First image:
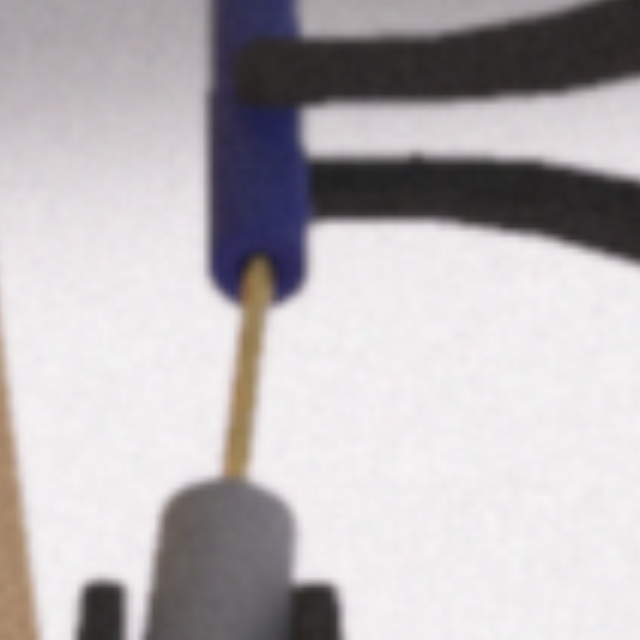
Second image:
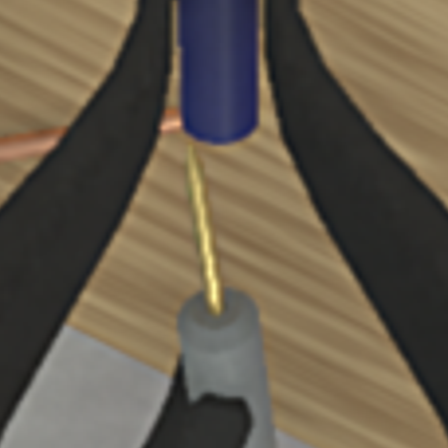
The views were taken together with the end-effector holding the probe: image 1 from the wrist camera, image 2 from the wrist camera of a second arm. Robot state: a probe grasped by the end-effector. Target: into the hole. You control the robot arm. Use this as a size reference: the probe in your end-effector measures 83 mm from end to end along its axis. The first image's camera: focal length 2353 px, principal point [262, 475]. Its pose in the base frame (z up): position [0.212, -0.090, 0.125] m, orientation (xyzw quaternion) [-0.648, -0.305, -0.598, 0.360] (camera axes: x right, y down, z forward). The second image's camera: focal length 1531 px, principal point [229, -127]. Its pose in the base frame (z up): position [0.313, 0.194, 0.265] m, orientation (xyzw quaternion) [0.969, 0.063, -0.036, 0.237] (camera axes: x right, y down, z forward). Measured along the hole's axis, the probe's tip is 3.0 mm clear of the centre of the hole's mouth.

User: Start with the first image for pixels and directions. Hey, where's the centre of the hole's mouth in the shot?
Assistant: [258, 270]
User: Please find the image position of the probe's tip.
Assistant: [260, 257]
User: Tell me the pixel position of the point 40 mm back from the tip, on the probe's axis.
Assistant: [217, 619]
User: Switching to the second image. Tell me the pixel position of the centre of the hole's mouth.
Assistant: [219, 122]
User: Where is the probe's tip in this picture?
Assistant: [190, 143]
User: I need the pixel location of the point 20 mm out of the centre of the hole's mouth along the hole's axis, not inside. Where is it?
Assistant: [221, 252]
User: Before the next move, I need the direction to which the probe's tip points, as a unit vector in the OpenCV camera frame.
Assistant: [-0.10, -0.82, -0.56]
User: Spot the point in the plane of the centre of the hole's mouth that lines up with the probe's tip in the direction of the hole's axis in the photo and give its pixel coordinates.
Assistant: [189, 122]
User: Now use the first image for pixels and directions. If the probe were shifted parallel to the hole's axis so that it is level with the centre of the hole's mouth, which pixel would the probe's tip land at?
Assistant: [260, 236]
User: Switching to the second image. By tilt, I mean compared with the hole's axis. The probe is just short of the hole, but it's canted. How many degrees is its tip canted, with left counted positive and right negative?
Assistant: +6°
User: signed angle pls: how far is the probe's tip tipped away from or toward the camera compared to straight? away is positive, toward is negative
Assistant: -5°
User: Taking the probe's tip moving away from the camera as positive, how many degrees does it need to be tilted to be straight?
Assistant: 5°
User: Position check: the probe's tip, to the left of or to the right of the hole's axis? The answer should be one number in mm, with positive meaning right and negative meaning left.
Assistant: -3
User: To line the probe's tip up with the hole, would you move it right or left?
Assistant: right
